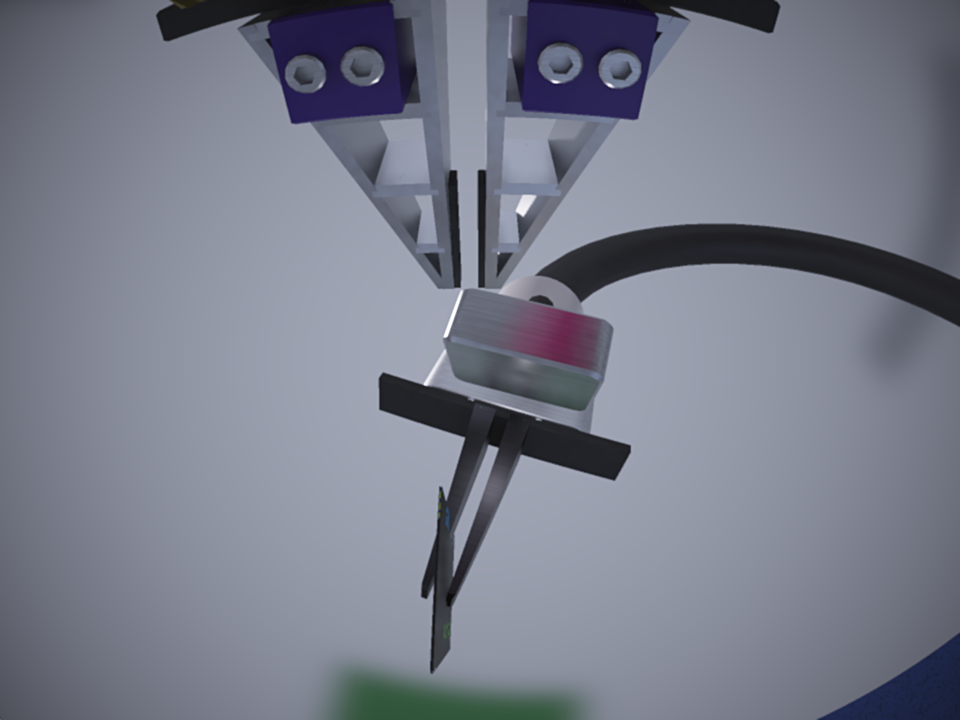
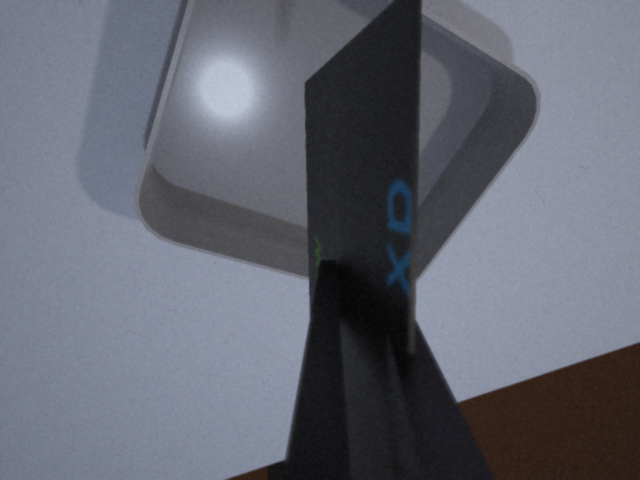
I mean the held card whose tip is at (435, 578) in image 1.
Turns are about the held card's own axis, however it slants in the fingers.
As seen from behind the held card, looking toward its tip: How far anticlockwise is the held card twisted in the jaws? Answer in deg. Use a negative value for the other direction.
-16
